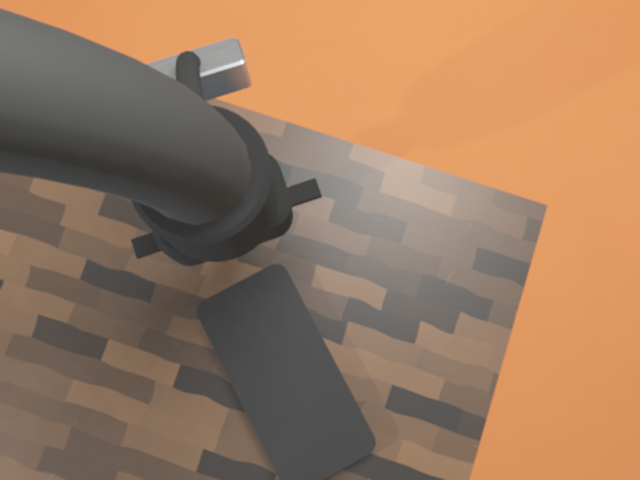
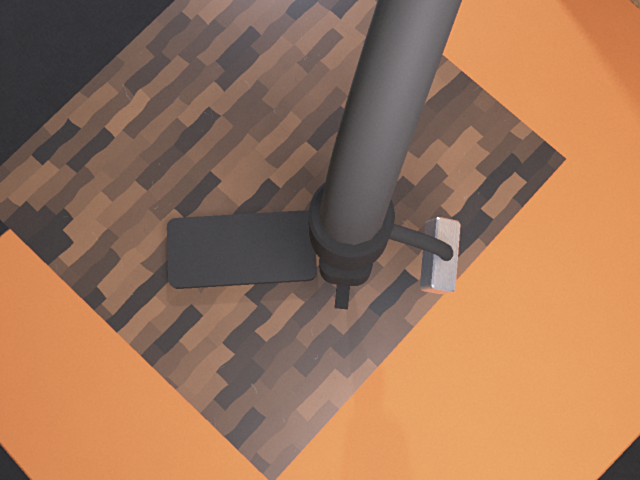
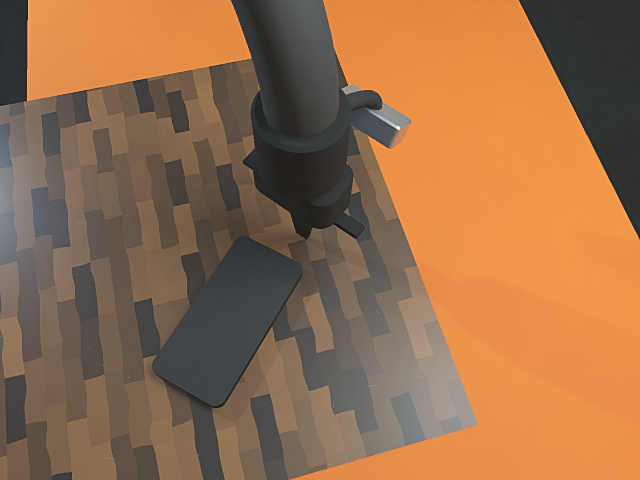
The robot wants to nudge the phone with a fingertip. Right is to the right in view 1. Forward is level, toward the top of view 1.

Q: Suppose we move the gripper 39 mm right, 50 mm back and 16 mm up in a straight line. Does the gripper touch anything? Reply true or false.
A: false
